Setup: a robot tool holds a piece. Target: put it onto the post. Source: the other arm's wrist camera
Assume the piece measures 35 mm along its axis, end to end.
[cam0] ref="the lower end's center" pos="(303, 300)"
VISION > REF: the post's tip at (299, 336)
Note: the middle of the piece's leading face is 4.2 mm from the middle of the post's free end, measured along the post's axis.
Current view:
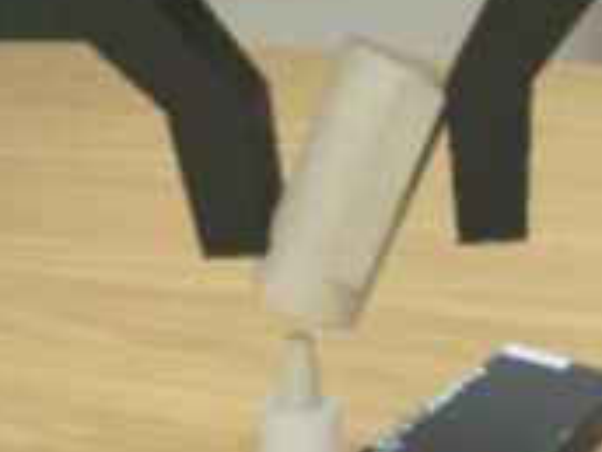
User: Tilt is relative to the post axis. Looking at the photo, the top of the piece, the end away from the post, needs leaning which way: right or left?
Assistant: left
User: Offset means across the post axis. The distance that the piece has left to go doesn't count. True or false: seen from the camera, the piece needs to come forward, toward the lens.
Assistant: True
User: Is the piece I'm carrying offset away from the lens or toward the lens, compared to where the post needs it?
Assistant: It's offset away from the lens.
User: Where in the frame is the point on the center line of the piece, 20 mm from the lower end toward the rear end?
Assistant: (359, 167)
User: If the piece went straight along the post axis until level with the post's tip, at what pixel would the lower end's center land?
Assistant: (303, 328)
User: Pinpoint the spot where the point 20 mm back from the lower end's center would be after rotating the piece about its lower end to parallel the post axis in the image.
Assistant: (303, 157)
